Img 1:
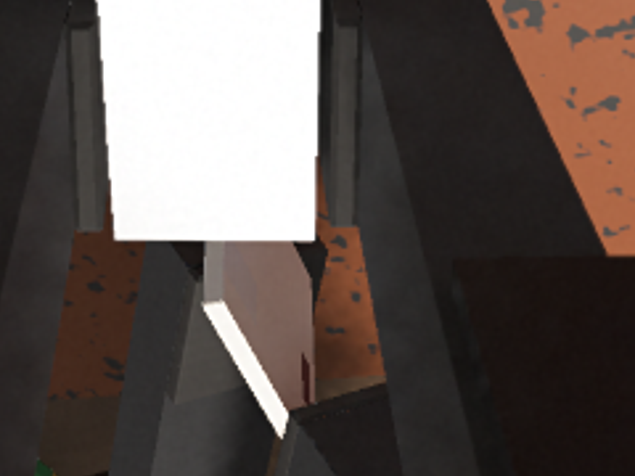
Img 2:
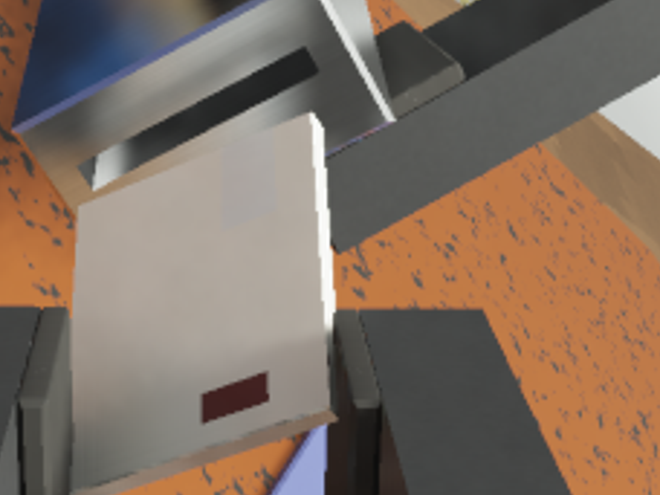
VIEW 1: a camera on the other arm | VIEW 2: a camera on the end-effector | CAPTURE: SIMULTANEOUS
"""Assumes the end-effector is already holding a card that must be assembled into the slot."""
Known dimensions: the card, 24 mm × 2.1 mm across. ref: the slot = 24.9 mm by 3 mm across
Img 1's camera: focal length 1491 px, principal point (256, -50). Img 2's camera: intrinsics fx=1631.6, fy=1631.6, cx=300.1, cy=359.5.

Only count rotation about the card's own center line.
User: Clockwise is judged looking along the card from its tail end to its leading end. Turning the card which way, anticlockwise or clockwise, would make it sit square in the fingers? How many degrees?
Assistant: clockwise, 30 degrees

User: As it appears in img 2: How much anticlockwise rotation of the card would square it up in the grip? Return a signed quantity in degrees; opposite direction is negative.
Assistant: -30
